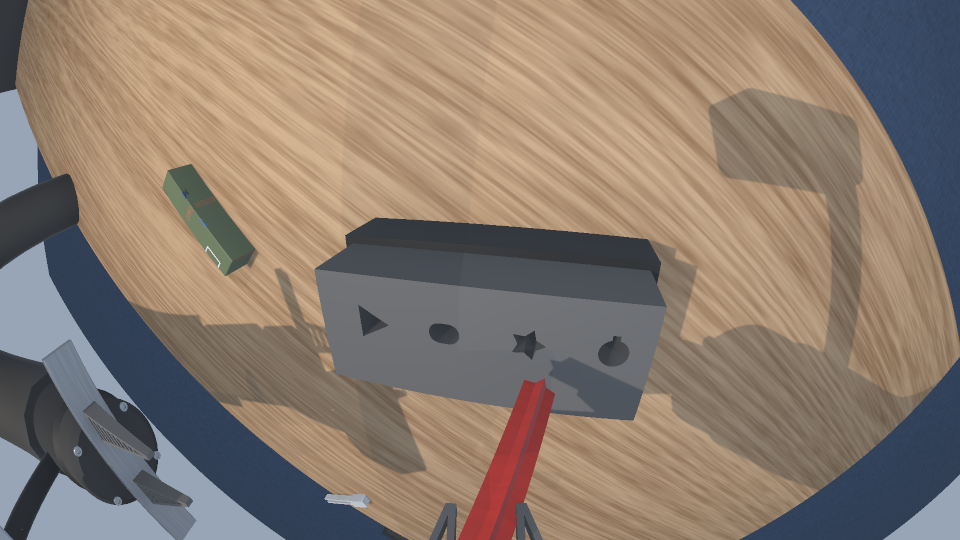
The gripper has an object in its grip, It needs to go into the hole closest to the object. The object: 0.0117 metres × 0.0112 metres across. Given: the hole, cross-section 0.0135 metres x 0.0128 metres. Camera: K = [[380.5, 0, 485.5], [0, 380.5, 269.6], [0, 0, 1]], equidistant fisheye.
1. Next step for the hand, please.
Swing the object's tail end 6° to the right, pivoting on its tip. Shift the object 6.6 mm to the left and 5.9 mm toward the viewer. Then push it straight in.
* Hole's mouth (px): (527, 345)
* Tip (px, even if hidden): (537, 389)
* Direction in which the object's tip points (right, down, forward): [0.31, -0.37, 0.88]
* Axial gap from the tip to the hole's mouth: 17.1 mm
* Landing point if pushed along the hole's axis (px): (542, 360)
